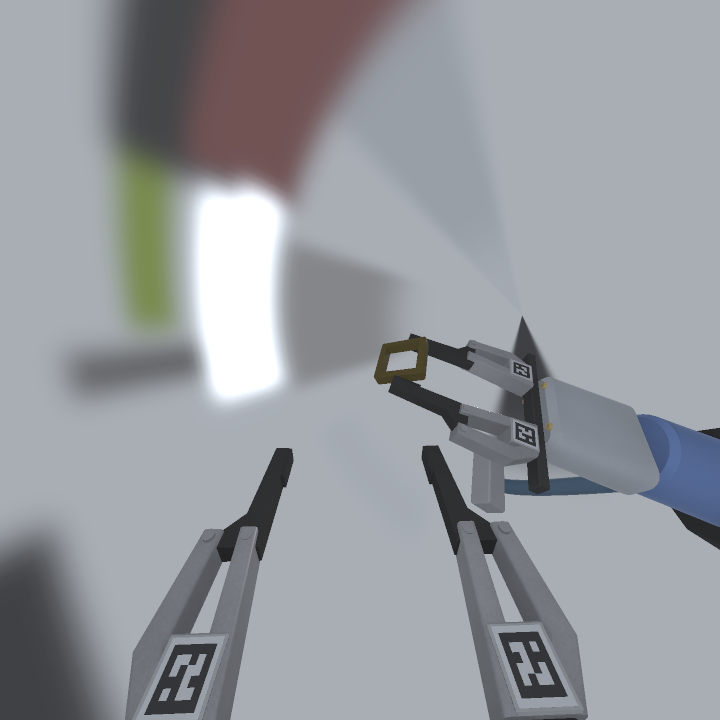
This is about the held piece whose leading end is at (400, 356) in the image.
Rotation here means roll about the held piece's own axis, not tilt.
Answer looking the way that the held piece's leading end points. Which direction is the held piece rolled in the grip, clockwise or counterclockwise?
clockwise
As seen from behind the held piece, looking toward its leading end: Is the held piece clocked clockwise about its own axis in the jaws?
yes
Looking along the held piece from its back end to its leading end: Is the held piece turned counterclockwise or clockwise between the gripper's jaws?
clockwise
